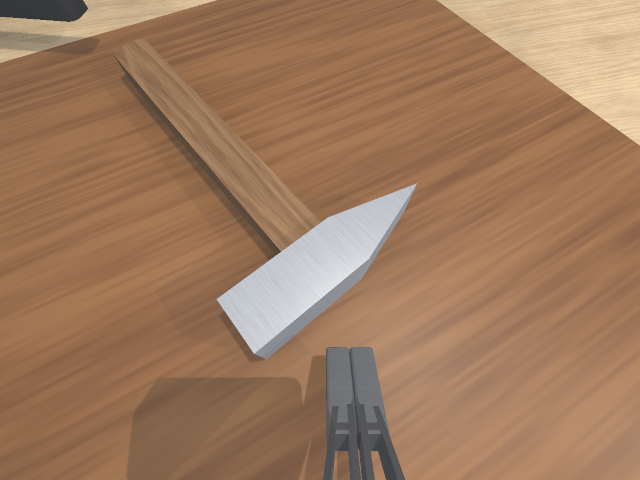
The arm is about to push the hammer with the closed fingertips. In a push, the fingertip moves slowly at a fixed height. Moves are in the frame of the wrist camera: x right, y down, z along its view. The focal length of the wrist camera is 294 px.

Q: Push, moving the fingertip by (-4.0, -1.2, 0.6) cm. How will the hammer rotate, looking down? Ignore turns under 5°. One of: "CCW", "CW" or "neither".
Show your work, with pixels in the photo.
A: The push goes from (348, 355) to (249, 320).
In the photo, it goes mostly left.
The center of mass is at (302, 251). Projected to the push's height, it's at (301, 245).
The push's line passes below the center of mass.
Pushing left, below the center of mass, turns it clockwise.
Answer: CW

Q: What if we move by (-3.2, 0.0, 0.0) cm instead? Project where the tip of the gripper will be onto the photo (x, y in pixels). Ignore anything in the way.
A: (266, 355)

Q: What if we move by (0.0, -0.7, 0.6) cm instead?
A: (347, 332)

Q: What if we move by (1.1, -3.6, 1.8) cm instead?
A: (369, 258)

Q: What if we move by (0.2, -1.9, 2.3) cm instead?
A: (349, 295)

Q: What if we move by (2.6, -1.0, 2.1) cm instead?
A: (401, 316)
